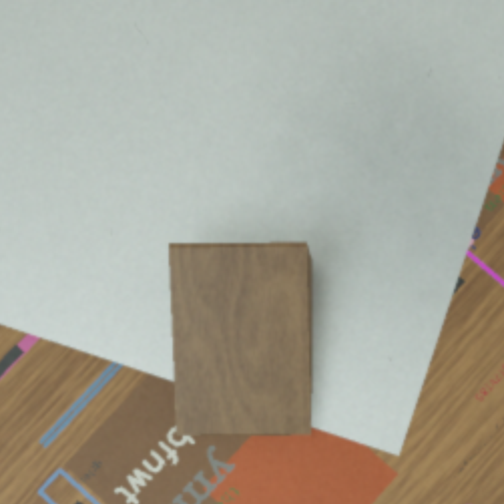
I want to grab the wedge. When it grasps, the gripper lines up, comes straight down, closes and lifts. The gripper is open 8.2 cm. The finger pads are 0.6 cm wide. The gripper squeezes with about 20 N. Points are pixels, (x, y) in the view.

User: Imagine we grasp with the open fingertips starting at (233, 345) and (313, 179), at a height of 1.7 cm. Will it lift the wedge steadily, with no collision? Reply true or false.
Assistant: false
